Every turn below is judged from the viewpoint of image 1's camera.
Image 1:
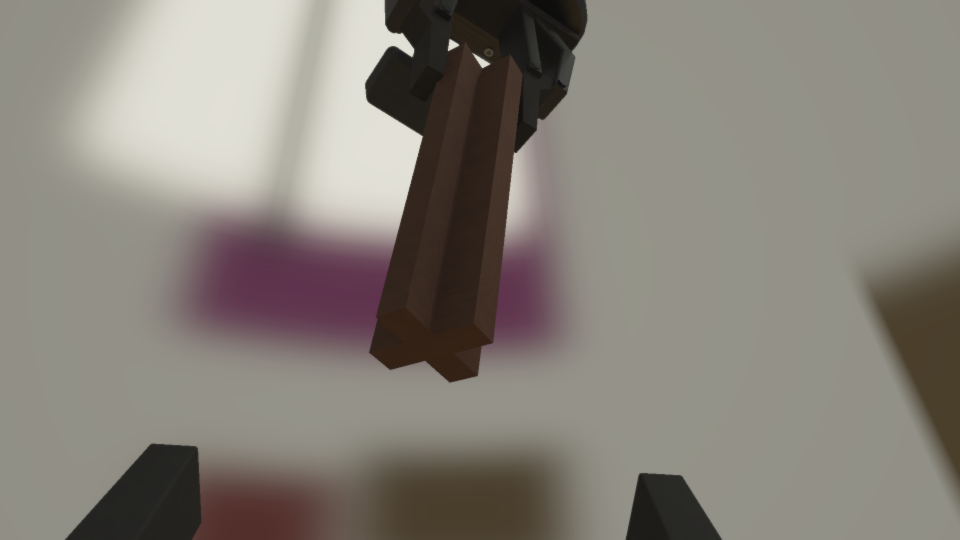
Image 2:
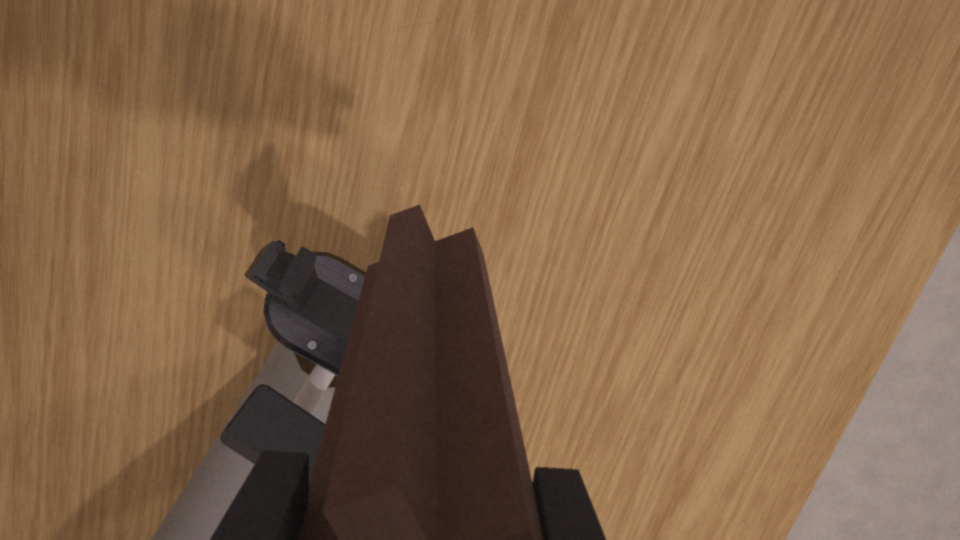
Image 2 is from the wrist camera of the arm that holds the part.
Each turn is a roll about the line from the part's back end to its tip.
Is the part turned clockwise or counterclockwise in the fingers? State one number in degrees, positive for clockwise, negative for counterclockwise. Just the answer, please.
+25
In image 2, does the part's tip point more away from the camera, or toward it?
Away
